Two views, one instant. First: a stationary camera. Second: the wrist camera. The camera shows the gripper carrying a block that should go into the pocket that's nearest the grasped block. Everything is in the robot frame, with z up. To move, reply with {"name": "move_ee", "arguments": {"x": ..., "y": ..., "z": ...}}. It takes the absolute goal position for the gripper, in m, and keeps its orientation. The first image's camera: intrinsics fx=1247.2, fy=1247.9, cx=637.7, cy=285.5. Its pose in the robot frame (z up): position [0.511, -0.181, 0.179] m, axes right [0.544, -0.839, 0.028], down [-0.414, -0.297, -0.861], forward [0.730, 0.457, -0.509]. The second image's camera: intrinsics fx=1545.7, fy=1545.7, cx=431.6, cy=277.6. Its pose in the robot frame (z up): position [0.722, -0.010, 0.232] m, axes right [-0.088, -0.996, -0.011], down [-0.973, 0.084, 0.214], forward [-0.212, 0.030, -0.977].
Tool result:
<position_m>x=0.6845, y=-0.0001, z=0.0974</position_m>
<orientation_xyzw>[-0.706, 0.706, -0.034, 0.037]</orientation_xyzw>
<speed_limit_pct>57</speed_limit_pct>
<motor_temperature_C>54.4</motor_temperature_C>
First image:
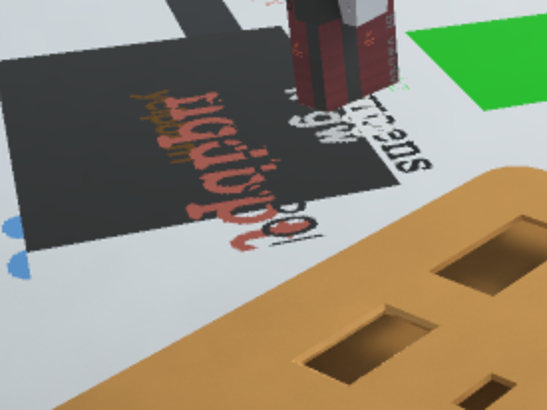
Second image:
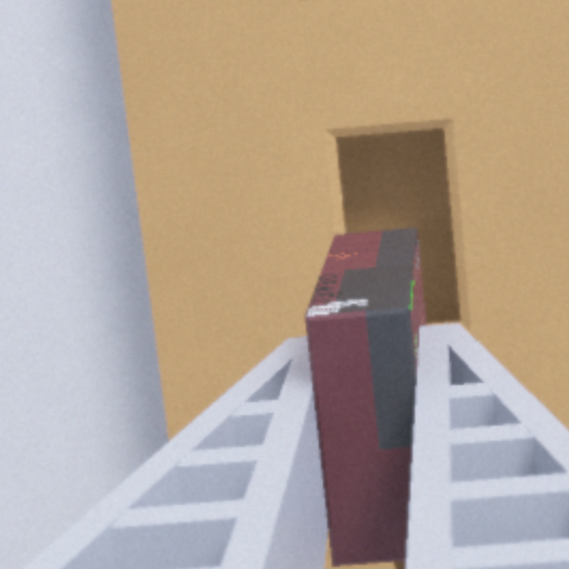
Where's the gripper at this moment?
x=0.6845, y=-0.0001, z=0.0974

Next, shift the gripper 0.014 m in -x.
{"name": "move_ee", "arguments": {"x": 0.6705, "y": -0.0001, "z": 0.0974}}
